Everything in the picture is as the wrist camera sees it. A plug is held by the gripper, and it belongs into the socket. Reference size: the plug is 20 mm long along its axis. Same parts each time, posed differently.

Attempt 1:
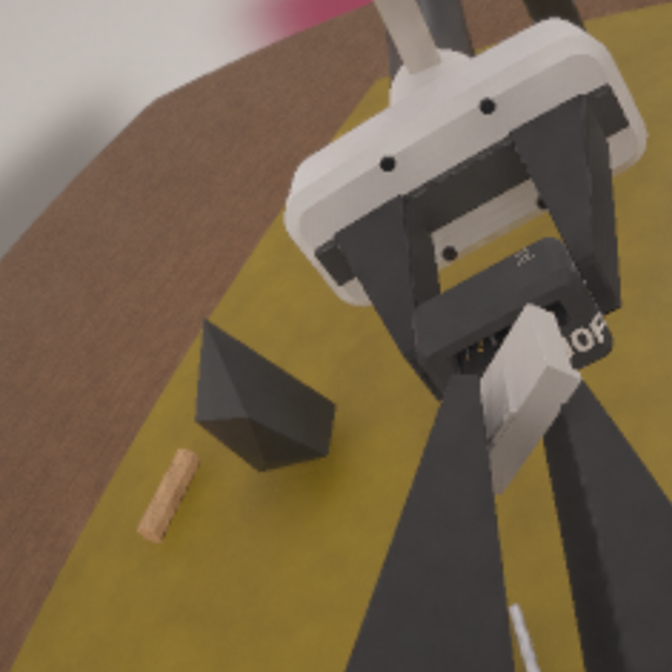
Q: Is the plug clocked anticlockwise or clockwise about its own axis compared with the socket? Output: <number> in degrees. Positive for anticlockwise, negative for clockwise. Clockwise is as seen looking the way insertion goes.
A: 33.8
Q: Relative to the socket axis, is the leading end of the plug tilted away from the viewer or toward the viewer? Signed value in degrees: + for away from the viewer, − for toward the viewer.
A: 1.6
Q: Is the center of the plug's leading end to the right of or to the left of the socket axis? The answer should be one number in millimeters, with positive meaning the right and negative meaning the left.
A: -1
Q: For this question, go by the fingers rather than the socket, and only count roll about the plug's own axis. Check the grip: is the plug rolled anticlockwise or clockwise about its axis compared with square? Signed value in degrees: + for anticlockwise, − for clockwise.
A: -24.2
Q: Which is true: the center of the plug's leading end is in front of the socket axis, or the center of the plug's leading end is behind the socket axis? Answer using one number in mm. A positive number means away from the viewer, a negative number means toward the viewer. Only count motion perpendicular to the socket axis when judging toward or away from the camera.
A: -4
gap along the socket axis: 12 mm

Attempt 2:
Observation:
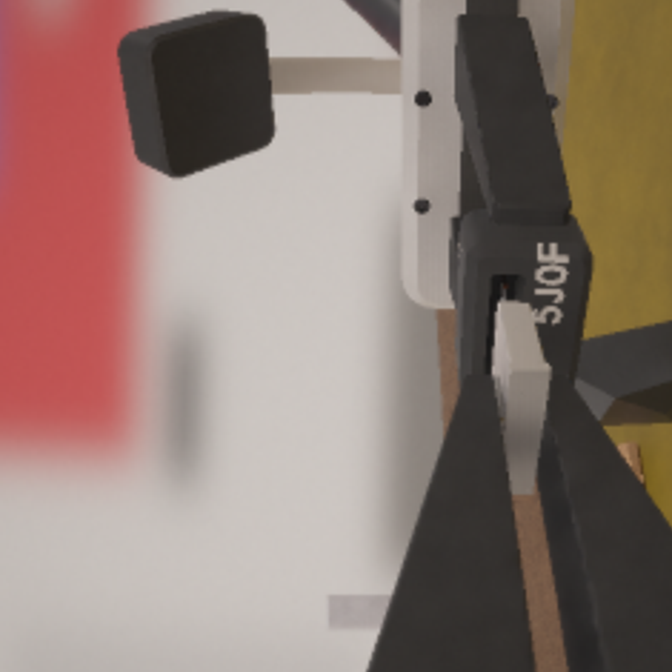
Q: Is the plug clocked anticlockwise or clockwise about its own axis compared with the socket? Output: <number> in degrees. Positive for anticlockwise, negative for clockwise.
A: 0.0
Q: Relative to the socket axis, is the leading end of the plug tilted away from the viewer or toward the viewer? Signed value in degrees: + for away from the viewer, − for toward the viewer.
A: 0.0
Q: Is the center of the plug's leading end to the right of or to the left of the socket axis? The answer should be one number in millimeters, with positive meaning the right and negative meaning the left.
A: 0
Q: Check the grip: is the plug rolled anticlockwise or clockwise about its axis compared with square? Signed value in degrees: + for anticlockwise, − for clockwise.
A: 0.0
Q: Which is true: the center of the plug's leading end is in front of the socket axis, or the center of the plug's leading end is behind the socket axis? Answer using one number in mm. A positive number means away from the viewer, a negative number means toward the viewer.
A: 0
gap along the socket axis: 9 mm

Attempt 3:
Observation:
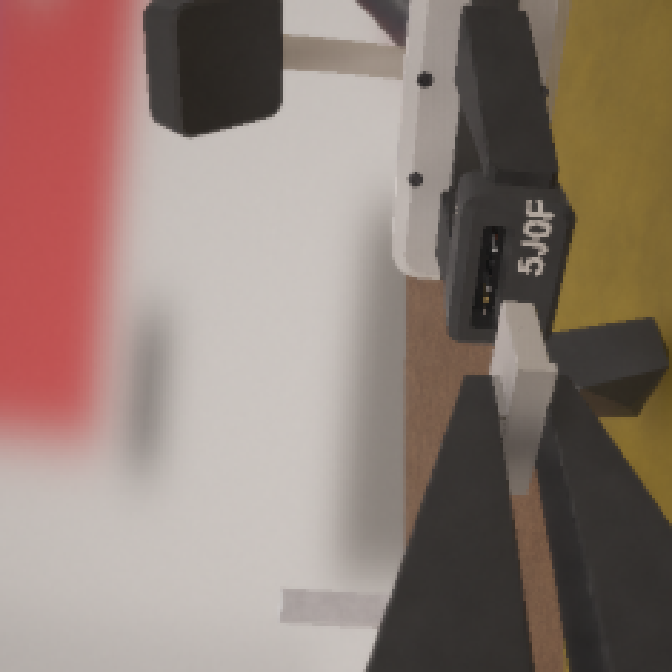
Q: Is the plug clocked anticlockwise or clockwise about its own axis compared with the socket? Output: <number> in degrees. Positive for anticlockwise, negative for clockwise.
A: 0.0
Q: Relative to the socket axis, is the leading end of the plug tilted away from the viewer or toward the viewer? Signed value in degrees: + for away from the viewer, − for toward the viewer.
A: -0.2
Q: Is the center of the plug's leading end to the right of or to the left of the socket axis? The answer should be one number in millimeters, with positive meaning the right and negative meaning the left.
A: 0
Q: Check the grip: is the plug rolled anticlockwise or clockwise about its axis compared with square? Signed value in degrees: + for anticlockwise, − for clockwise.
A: -4.5
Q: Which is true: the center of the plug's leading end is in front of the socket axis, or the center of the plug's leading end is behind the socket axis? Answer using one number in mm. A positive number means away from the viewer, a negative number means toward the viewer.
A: 0
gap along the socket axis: 29 mm

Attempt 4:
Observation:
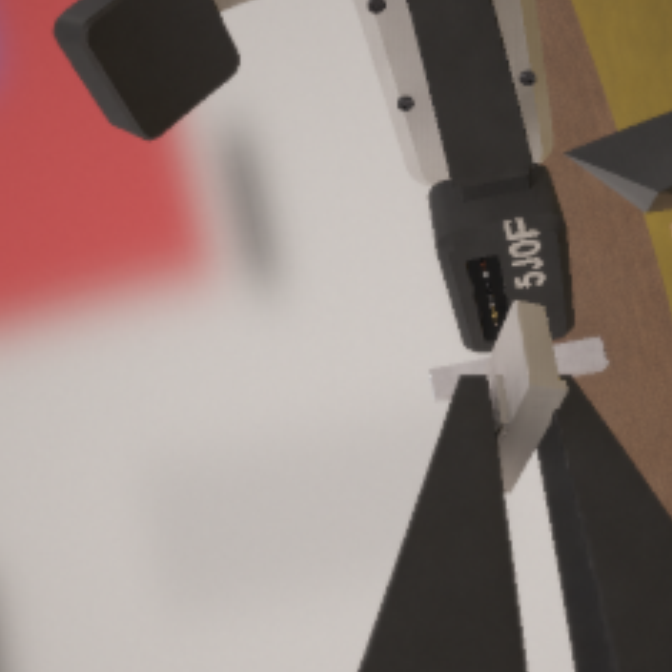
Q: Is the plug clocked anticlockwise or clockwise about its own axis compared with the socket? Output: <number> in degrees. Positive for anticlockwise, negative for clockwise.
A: -26.9
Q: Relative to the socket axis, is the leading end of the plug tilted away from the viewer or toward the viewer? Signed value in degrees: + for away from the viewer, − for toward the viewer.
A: 10.5
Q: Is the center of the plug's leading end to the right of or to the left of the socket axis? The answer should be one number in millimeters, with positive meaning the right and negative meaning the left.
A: 1
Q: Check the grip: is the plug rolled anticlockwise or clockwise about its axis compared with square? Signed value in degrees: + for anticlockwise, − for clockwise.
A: -13.4
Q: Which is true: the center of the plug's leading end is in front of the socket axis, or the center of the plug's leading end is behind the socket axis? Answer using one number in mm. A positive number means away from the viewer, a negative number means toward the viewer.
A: -2
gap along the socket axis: 14 mm

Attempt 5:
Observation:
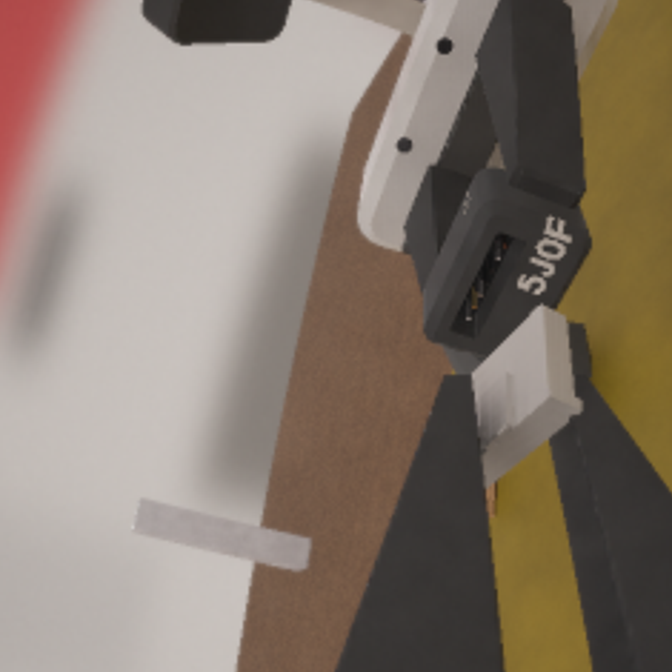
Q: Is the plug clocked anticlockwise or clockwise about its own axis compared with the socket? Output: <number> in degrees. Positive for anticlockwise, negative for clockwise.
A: -10.2
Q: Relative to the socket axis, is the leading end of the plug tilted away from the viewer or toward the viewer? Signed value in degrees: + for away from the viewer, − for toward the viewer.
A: -7.4
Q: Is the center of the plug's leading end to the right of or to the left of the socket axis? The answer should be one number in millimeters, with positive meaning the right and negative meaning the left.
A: 3
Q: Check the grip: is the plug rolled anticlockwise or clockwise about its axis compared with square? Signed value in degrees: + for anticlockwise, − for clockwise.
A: -29.2
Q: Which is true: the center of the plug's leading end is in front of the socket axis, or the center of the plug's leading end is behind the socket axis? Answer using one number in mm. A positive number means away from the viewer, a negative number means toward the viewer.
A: 1
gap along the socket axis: 18 mm

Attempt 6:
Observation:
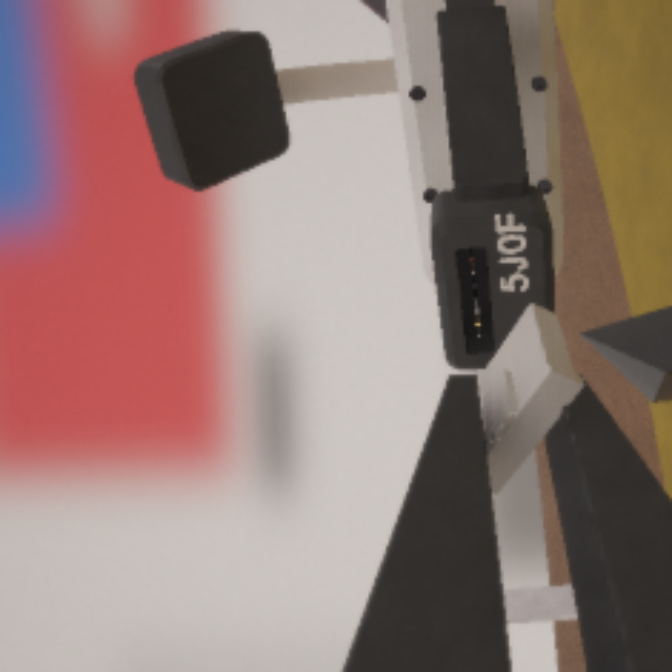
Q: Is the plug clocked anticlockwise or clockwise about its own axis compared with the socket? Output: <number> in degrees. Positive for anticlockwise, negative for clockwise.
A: -33.6
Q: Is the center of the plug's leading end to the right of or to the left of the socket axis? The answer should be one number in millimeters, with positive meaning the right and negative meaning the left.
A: 5
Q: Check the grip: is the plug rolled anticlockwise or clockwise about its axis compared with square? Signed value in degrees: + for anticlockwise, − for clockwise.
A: -26.3
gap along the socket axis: 19 mm

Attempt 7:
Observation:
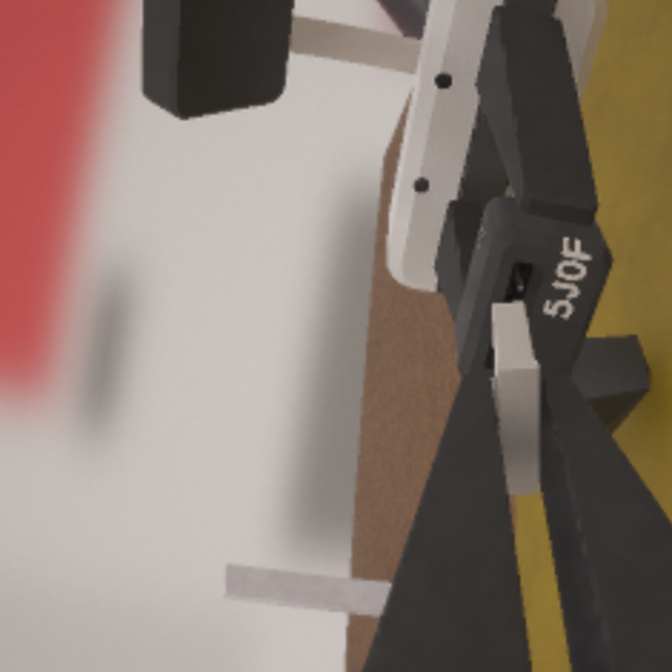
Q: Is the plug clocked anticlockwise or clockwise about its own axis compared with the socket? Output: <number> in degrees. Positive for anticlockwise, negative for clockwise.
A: 16.2
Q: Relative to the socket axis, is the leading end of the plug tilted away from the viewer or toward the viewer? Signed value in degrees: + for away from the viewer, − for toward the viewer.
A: 2.3
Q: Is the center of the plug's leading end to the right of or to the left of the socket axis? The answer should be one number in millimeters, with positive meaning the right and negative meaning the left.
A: -2
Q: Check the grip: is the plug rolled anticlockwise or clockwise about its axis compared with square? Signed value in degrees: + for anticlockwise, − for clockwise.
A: 6.2
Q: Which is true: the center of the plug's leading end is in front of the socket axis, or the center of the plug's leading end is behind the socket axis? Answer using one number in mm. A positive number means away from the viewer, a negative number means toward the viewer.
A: 0
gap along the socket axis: 12 mm

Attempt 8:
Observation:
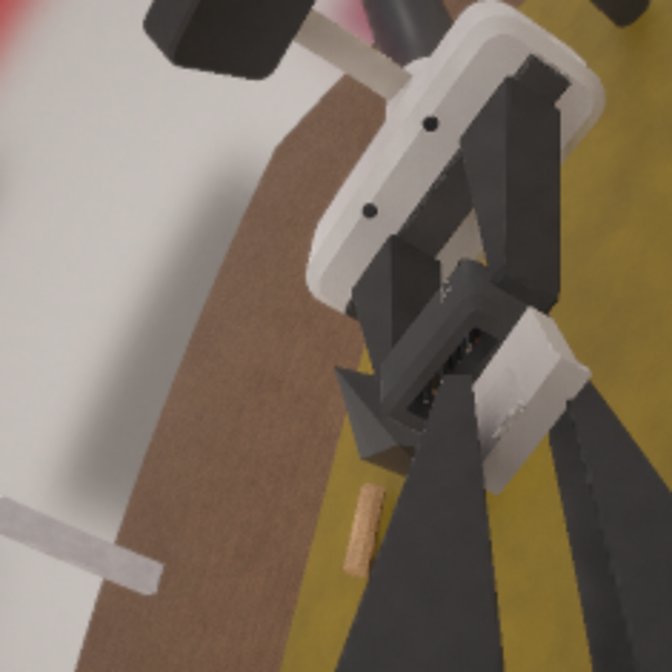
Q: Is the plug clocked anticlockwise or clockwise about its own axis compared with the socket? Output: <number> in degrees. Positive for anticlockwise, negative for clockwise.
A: 1.8
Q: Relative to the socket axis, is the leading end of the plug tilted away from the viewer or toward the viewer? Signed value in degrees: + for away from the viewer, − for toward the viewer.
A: 6.8
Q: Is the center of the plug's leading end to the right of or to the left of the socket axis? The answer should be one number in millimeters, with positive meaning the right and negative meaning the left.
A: 10
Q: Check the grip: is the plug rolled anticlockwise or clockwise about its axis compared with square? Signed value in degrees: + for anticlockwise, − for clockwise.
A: -30.7
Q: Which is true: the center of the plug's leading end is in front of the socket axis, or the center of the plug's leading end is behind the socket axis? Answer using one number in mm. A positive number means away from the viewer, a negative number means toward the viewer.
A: -11
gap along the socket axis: 13 mm
